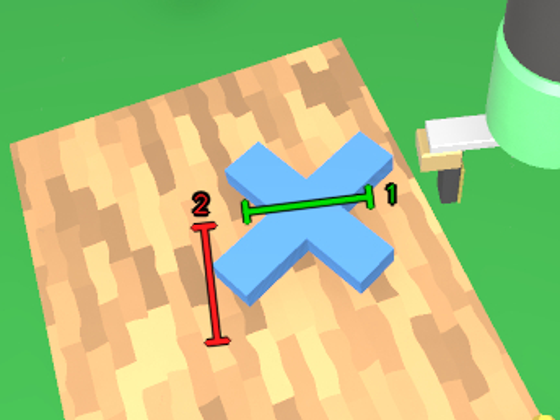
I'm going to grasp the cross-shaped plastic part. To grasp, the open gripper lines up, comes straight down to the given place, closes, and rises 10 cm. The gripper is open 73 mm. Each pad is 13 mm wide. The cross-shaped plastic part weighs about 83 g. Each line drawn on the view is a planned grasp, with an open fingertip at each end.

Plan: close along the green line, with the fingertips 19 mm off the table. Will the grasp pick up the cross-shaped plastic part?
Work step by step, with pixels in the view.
Open fingertips: (246, 212) and (369, 196)
Way in: clear.
Between the pads: nothing. They close 4 mm short of it.
Answer: No
